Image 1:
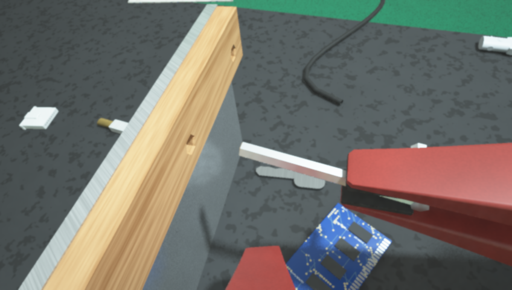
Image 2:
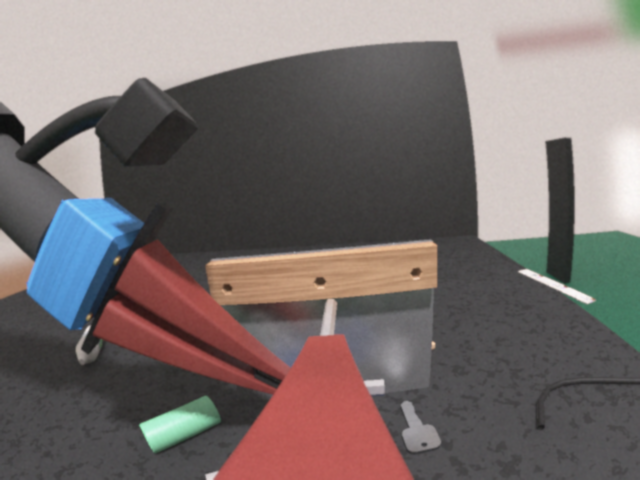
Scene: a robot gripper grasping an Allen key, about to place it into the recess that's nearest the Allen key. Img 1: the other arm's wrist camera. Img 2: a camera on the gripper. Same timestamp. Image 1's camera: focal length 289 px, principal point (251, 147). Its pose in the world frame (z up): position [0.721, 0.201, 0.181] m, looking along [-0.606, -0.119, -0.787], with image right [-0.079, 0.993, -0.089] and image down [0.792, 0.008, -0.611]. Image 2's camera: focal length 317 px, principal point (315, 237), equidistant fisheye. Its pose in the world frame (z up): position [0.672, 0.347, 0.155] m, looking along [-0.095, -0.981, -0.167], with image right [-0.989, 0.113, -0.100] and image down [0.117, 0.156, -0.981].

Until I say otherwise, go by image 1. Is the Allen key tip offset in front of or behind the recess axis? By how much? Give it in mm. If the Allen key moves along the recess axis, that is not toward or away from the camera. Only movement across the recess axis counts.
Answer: Behind, 9.1 mm
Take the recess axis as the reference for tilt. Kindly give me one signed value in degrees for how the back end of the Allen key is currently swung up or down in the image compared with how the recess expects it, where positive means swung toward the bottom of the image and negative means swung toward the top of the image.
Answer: +8°
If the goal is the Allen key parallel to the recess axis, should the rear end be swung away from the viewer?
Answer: No
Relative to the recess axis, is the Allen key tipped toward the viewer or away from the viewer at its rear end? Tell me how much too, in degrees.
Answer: Away, 3 degrees
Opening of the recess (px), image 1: (191, 144)
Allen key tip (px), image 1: (240, 148)
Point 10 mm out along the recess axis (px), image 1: (215, 148)
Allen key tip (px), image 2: (331, 303)
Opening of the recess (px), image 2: (320, 282)
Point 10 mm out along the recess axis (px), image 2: (319, 288)
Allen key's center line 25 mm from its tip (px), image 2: (328, 327)
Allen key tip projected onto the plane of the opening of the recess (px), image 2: (331, 292)
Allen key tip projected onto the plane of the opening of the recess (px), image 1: (200, 143)
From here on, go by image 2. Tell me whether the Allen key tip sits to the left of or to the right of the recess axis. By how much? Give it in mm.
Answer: Right, 7.0 mm
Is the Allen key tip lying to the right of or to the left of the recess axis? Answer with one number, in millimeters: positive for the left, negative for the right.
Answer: -7.0
